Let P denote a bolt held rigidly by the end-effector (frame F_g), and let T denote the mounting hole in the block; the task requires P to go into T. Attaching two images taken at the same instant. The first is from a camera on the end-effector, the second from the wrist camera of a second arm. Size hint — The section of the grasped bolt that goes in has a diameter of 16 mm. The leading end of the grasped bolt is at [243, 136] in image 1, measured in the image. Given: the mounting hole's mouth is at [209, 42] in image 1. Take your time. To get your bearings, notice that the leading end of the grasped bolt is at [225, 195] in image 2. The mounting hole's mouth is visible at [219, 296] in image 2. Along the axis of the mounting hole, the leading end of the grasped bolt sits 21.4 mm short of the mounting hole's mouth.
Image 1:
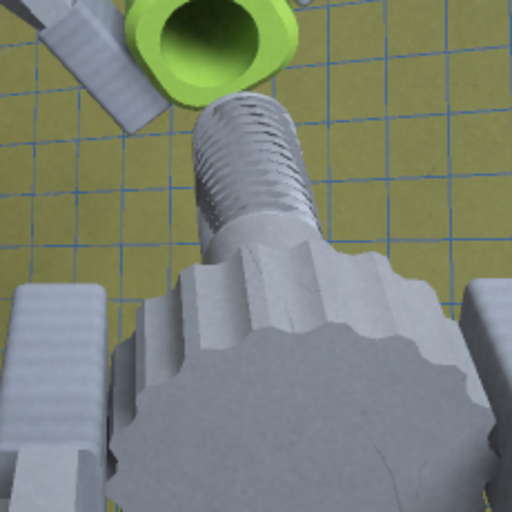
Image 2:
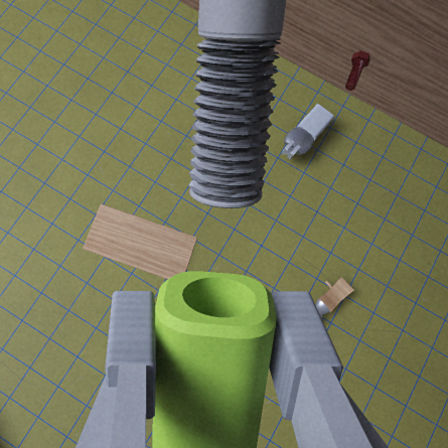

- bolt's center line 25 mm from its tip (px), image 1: [259, 229]
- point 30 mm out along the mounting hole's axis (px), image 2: [230, 167]
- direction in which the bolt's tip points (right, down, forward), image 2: [-0.01, 0.89, 0.45]
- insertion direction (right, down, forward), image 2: [-0.01, 0.89, 0.45]
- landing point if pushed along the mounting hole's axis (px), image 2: [217, 280]
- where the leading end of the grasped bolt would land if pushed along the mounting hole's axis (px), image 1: [232, 73]

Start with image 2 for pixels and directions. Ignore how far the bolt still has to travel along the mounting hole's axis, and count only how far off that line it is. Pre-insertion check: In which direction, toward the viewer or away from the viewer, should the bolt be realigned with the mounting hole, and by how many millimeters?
Toward the viewer, 6.8 mm

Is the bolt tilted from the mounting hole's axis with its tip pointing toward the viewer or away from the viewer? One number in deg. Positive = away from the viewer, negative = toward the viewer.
0
